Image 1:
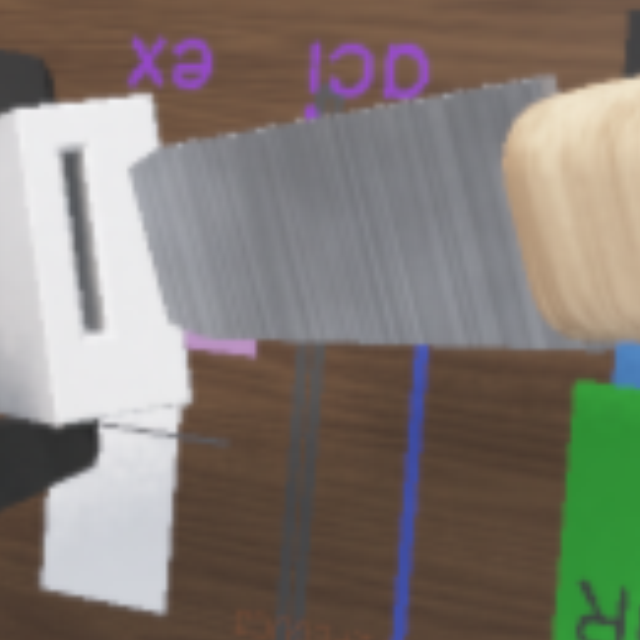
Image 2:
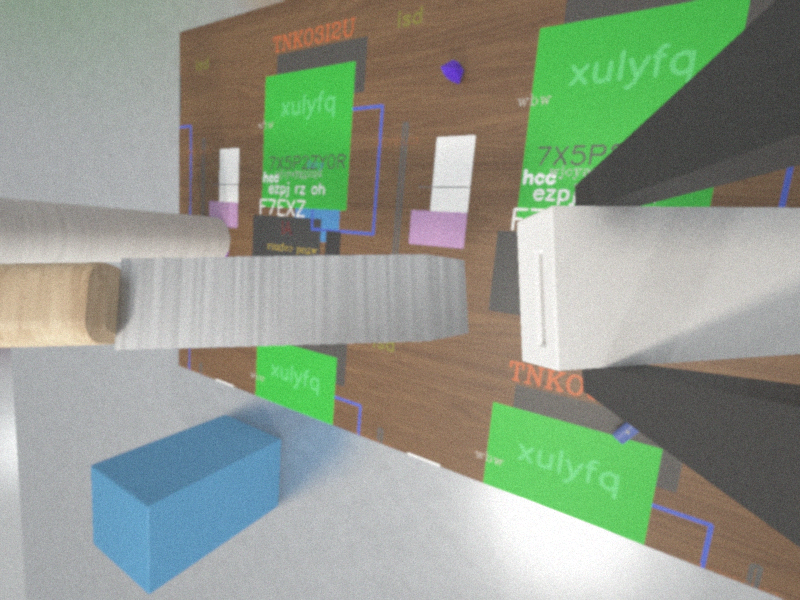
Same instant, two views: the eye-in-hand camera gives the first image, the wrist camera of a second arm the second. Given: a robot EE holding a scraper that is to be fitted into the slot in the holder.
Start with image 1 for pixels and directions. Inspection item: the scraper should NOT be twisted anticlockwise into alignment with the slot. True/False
True

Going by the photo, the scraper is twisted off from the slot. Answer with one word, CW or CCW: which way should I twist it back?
CW

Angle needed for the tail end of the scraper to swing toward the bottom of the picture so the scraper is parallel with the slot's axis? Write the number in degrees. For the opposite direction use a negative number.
-1

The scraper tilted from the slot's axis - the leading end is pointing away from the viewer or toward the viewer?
toward

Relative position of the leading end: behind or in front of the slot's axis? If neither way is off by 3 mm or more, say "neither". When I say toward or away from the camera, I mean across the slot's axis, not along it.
neither
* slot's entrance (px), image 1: [86, 242]
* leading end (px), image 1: [150, 245]
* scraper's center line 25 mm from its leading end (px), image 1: [270, 236]
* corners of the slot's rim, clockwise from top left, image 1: [63, 150], [84, 148], [108, 333], [87, 336]
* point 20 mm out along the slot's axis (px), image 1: [145, 235]
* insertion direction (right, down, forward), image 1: [-0.30, 0.01, 0.95]
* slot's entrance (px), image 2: [540, 298]
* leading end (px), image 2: [466, 296]
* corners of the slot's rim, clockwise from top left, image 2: [535, 253], [540, 252], [544, 344], [539, 343]
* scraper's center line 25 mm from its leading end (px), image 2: [343, 298]
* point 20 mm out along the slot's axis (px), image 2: [447, 301]
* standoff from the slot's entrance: 15 mm
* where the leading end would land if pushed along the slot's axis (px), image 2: [535, 294]
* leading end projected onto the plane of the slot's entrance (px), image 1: [104, 249]
